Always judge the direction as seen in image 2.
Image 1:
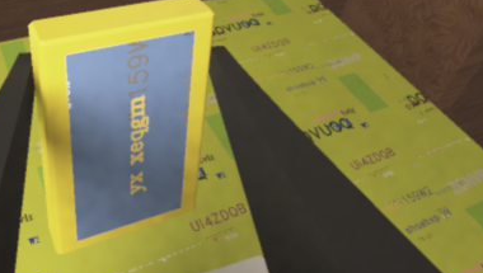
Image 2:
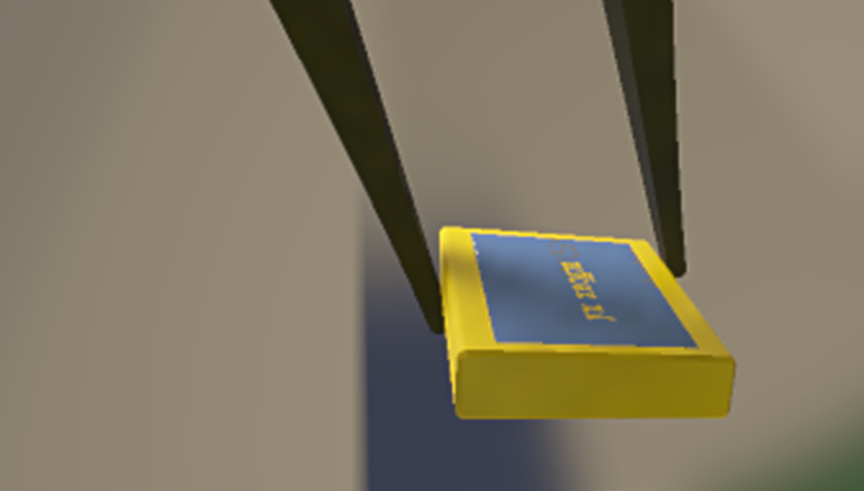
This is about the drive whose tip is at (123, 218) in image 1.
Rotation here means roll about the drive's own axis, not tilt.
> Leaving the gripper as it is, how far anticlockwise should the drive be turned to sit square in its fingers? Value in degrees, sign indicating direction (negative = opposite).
+16.9
